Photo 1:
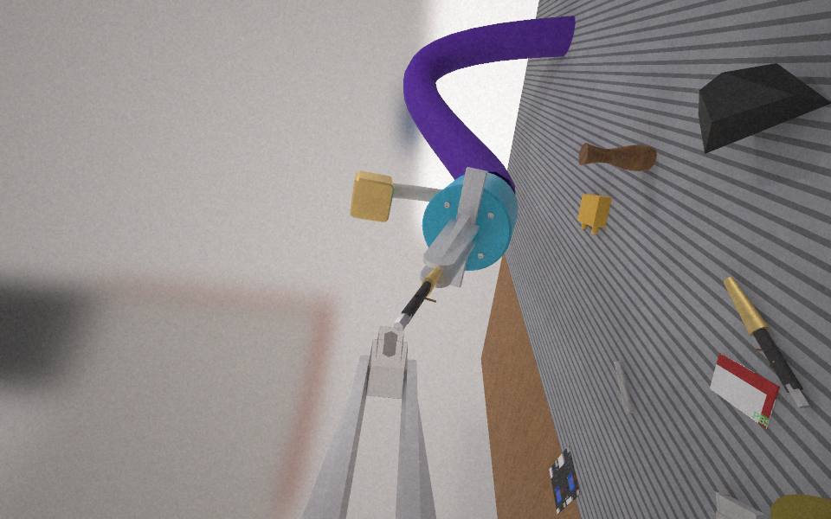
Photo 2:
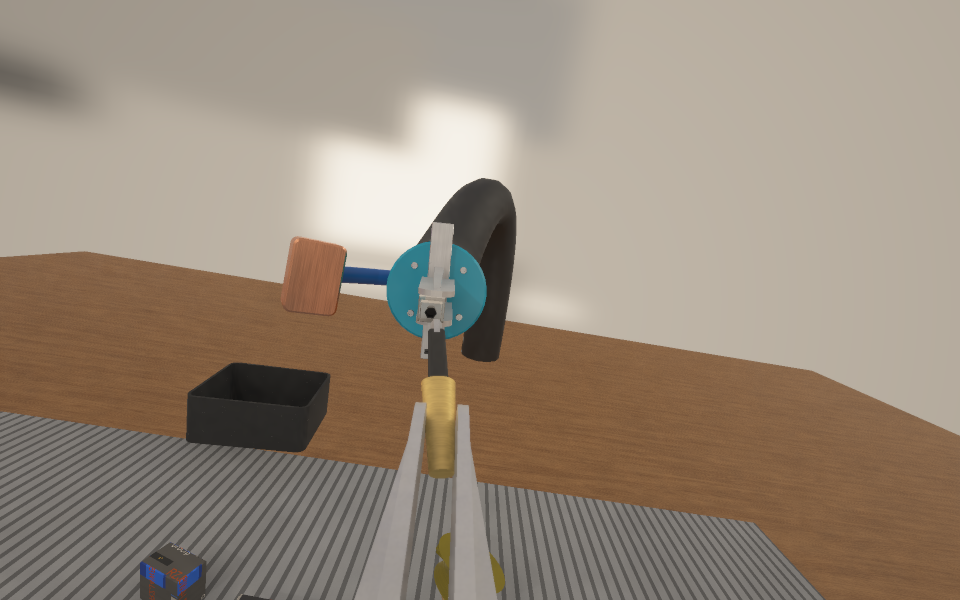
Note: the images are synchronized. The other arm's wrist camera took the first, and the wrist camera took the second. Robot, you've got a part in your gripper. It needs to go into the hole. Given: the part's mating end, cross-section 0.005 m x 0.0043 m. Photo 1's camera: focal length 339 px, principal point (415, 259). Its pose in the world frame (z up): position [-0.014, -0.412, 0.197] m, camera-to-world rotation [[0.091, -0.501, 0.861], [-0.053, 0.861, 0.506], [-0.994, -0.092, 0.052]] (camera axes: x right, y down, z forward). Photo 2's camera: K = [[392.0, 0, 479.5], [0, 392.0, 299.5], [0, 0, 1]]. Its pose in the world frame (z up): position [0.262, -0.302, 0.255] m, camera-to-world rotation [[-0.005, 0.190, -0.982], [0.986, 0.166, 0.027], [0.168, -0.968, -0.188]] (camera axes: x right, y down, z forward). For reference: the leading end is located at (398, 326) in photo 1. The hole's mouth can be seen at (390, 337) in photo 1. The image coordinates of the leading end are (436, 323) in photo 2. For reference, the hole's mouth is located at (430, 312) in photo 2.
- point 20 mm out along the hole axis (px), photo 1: (394, 308)
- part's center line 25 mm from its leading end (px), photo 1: (416, 301)
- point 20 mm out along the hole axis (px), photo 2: (429, 320)
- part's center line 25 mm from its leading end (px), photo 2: (437, 354)
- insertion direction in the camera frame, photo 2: [-0.10, -0.12, 0.99]
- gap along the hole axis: 11.0 mm
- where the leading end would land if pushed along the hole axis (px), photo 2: (436, 318)
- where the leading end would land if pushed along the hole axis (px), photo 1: (396, 343)

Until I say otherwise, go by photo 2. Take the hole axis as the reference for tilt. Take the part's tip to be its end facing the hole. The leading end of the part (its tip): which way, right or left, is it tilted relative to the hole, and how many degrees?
Left, 2°

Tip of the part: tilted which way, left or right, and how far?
2° to the left

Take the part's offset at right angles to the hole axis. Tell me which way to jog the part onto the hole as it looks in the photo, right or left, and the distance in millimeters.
Left, 2.7 millimeters

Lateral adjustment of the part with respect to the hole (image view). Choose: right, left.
Left

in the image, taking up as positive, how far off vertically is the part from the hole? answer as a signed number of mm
-2.9 mm

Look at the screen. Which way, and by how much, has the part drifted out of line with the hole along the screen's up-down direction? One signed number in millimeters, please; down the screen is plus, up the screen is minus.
+2.9 mm

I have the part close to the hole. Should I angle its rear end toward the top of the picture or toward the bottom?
Top

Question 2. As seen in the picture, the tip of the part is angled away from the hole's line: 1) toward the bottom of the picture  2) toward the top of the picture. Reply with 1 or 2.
2

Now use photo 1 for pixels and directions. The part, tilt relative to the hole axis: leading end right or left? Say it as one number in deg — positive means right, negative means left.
-18

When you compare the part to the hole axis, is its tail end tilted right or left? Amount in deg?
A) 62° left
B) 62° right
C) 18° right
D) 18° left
C
